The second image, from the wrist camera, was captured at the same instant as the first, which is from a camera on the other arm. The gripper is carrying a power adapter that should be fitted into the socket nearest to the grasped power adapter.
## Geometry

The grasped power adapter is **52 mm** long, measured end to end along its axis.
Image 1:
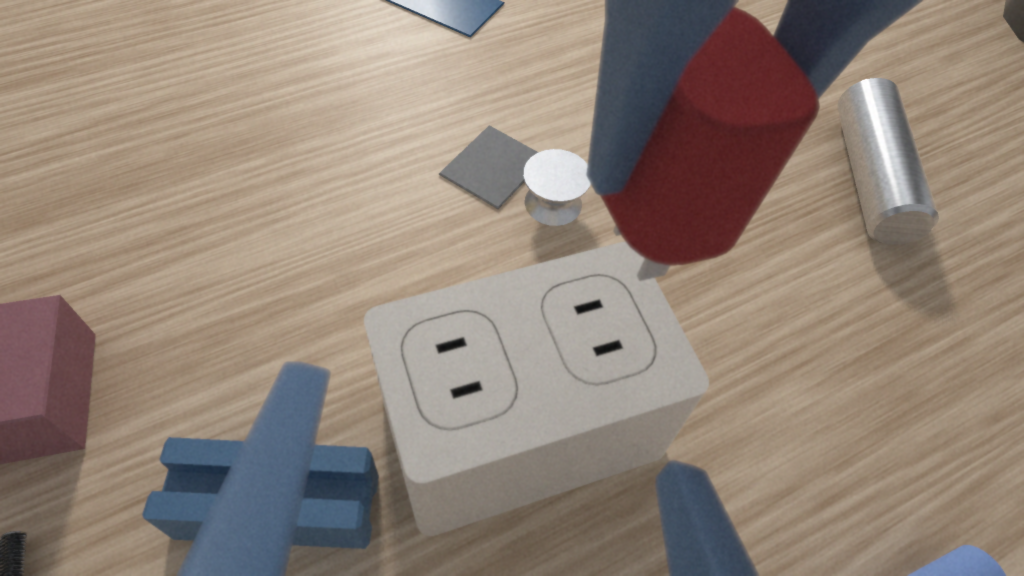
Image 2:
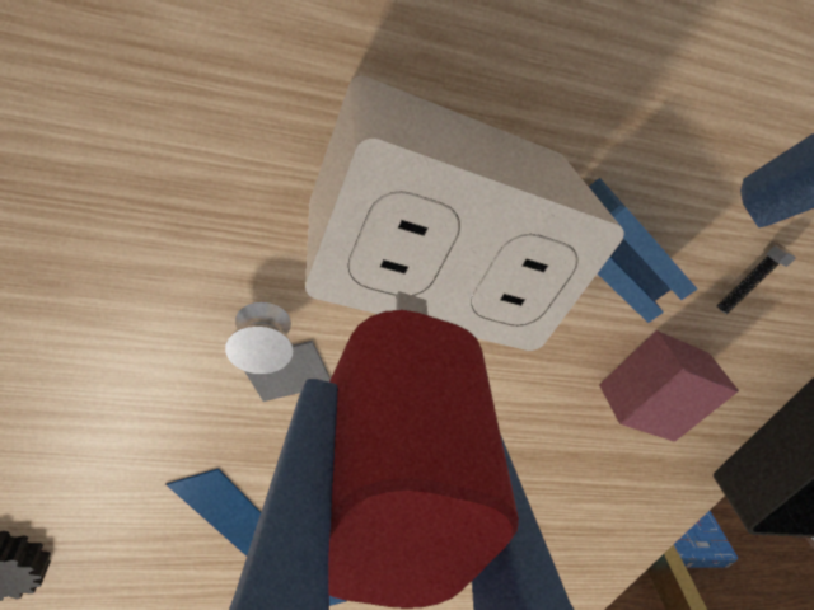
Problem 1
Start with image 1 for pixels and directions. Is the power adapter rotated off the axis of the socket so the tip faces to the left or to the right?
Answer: left
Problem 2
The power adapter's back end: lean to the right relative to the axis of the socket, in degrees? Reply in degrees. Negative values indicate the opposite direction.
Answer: 4.0
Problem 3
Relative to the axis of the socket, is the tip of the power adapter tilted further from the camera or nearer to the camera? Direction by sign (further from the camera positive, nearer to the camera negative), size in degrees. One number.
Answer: -3.3
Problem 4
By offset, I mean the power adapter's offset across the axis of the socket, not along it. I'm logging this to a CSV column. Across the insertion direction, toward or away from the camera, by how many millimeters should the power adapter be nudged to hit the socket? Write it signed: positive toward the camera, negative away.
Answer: 2.9
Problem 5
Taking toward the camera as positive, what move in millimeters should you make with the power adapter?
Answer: 2.9 mm
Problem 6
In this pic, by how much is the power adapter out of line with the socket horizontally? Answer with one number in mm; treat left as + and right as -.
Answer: -3.7 mm
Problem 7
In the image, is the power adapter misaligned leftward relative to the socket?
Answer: No
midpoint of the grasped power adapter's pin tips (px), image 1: [638, 253]
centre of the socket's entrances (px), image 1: [598, 327]
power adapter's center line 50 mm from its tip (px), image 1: [722, 71]
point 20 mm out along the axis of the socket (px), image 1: [611, 284]
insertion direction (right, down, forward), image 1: [-0.05, 0.54, 0.84]
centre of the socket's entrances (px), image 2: [403, 247]
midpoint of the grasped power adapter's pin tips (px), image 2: [399, 319]
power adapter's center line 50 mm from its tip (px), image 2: [407, 540]
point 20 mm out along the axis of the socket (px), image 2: [413, 294]
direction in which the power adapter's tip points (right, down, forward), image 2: [-0.03, -0.60, 0.80]
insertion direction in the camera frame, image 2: [-0.12, -0.63, 0.77]
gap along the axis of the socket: 30.5 mm
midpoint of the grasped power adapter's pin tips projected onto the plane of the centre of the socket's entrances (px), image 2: [387, 242]
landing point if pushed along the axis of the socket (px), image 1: [614, 322]
